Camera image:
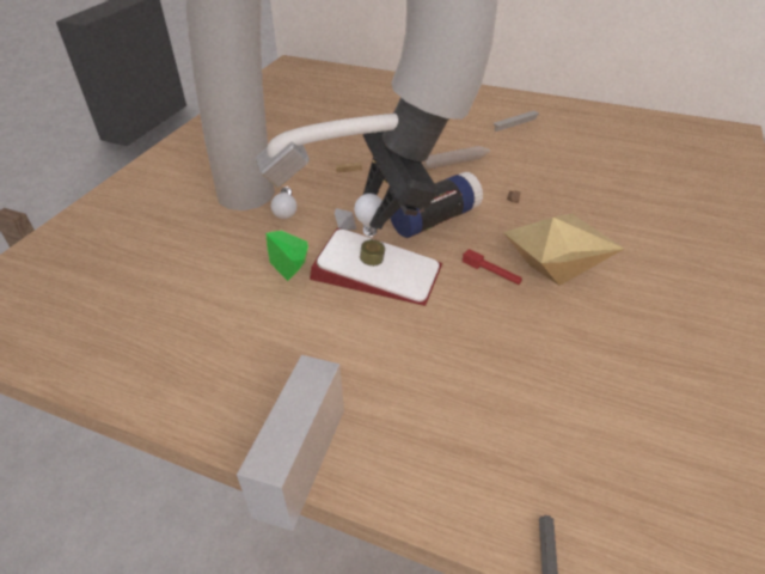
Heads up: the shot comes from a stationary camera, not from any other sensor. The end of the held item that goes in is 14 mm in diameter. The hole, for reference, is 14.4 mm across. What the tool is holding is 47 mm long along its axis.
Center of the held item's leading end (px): (370, 232)
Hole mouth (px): (373, 247)
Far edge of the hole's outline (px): (374, 242)
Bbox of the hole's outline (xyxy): [366, 242, 380, 251]
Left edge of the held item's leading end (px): (363, 231)
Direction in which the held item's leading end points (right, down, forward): [0.01, 0.65, 0.76]
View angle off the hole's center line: 49 deg
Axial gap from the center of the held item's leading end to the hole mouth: 10.1 mm
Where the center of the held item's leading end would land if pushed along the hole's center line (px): (369, 239)
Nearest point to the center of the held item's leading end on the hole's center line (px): (374, 240)
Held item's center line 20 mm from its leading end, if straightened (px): (372, 217)

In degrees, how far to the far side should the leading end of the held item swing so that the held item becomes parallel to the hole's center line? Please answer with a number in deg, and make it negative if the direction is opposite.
-5

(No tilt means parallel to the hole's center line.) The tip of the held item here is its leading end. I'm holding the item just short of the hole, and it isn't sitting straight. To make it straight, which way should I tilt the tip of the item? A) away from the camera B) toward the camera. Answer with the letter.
B

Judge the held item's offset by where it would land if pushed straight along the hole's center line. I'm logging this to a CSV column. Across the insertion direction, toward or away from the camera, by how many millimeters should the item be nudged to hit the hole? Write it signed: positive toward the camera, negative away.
11.1

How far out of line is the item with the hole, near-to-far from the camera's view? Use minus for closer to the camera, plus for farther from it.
+11.1 mm

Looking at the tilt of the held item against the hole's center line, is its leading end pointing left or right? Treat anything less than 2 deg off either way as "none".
Right

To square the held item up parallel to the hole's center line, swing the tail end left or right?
Right
